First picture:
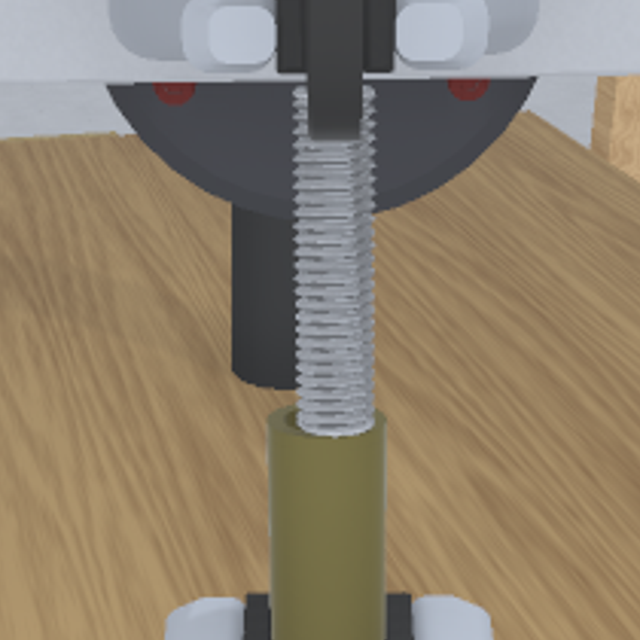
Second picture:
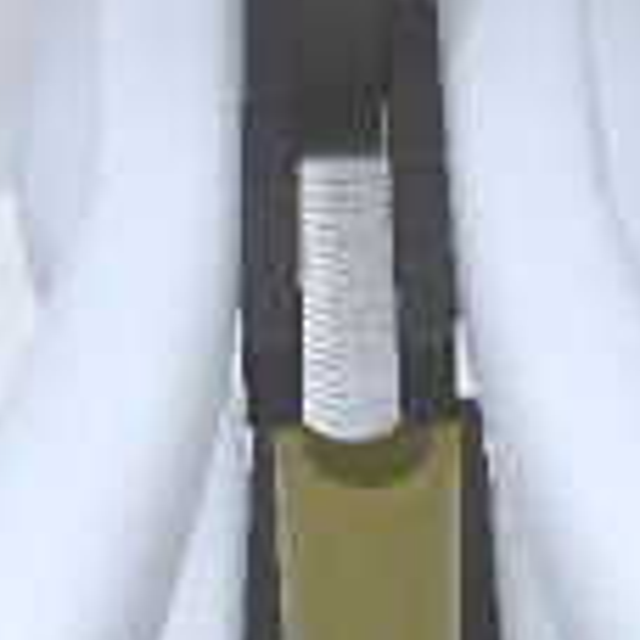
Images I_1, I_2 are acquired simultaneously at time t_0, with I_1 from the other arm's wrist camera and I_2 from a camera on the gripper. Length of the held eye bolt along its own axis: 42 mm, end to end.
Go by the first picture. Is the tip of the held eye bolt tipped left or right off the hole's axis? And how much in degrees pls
0°
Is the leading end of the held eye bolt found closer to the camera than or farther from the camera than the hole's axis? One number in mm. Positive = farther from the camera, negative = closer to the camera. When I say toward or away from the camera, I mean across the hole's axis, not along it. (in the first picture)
-2
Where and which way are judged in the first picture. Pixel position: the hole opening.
(326, 418)
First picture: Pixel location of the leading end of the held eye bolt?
(335, 425)
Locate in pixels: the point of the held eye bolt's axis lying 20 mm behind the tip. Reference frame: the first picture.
(334, 157)
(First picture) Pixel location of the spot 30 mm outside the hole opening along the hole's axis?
(323, 11)
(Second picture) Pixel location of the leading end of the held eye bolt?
(352, 395)
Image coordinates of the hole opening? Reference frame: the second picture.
(366, 431)
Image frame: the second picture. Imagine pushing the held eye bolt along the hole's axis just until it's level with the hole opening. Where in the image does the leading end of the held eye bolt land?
(352, 397)
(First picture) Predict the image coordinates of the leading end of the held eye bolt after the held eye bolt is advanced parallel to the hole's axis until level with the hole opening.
(335, 427)
